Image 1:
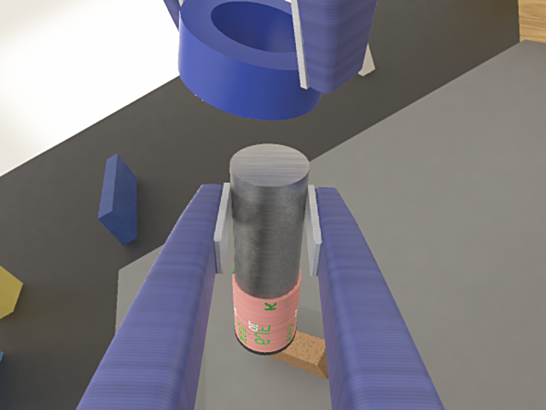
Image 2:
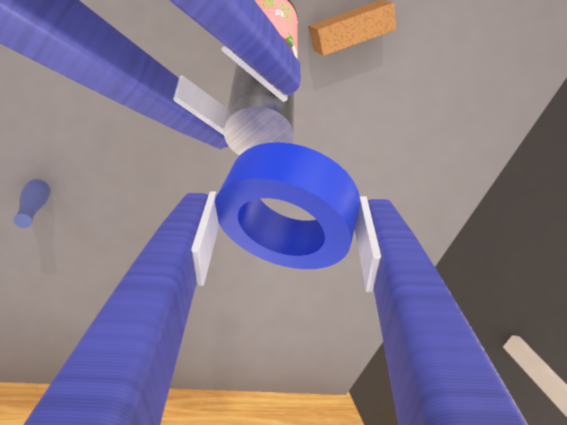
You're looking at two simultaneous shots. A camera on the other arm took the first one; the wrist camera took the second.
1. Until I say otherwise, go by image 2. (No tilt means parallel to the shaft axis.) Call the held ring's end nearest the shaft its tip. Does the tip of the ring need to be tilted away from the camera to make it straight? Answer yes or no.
yes
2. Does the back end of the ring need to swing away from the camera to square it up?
No
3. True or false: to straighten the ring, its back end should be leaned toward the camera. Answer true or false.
true
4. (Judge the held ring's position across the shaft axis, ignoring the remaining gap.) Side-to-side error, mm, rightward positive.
13.6 mm
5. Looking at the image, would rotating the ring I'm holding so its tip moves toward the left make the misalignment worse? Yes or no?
No
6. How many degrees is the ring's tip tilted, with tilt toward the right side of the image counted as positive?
15.2°
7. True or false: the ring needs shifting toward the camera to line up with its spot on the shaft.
True
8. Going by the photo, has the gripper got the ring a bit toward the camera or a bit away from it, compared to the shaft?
A bit away from the camera, 3.9 mm.
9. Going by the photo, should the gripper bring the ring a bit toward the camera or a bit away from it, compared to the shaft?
A bit toward the camera, 3.9 mm.
